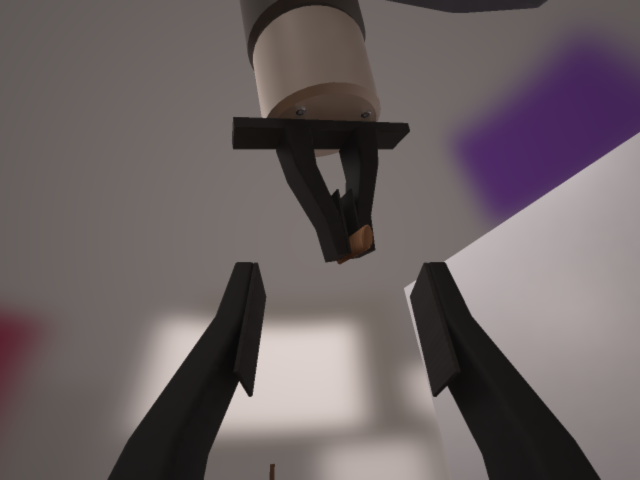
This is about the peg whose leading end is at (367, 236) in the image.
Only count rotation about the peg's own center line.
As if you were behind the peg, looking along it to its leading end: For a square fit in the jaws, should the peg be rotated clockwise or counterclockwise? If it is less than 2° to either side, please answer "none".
clockwise
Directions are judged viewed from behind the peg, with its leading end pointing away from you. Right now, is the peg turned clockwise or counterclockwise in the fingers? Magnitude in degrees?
counterclockwise, 15°
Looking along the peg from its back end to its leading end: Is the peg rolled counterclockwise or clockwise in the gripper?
counterclockwise
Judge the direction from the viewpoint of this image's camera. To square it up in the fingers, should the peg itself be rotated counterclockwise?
yes
